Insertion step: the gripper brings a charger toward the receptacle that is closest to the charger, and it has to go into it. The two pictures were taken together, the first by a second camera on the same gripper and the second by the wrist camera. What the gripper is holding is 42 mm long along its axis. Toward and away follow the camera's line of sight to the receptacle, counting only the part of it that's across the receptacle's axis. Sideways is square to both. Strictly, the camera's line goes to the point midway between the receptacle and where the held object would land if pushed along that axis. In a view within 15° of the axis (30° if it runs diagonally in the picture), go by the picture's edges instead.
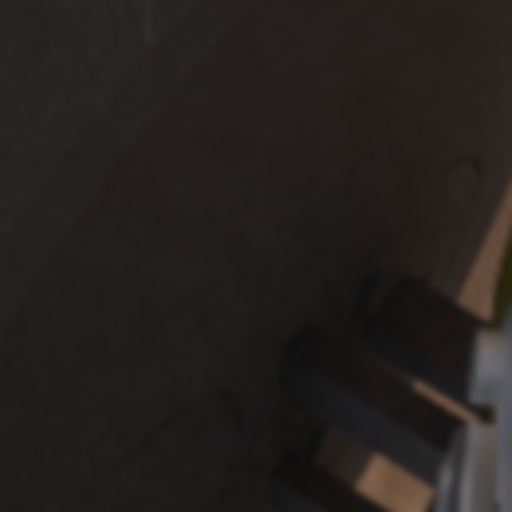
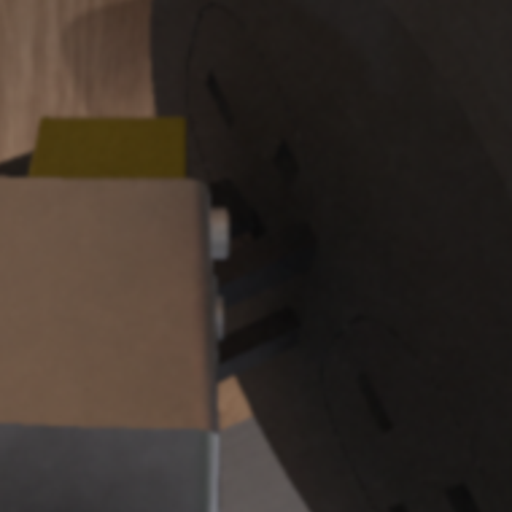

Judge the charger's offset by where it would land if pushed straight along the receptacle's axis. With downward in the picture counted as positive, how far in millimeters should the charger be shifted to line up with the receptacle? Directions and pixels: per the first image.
-4 mm
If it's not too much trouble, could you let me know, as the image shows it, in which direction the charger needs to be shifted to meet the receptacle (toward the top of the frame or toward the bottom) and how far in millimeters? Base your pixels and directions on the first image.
Toward the top of the frame, 4 mm
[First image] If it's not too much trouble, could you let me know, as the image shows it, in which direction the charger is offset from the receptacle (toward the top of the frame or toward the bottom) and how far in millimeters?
Toward the bottom of the frame, 4 mm
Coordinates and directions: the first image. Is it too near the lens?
Yes
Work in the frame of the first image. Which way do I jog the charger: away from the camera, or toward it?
away
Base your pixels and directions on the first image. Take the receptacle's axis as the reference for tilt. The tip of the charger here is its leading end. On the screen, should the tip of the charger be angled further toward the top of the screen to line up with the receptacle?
No
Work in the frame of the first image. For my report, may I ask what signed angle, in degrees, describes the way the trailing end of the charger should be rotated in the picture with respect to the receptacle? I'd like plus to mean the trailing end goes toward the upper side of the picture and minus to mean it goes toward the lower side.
+2°
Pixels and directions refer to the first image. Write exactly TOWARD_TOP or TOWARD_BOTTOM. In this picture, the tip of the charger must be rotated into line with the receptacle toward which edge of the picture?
TOWARD_BOTTOM
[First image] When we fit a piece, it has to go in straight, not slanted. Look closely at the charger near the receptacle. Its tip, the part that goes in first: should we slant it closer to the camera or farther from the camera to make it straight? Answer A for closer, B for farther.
A
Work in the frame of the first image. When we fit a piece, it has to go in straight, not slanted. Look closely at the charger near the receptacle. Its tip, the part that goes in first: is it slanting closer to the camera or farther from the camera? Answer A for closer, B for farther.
B
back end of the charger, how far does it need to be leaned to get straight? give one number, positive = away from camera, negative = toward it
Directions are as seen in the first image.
+2°
